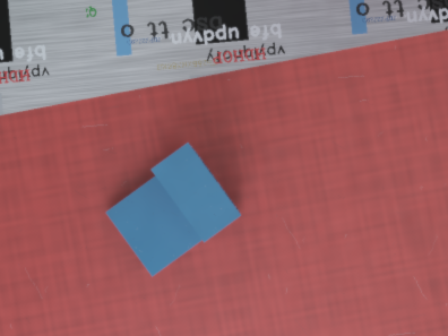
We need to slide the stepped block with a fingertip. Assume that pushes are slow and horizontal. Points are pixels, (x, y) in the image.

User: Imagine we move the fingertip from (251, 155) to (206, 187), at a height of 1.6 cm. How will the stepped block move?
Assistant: It slides along with almost no turn.
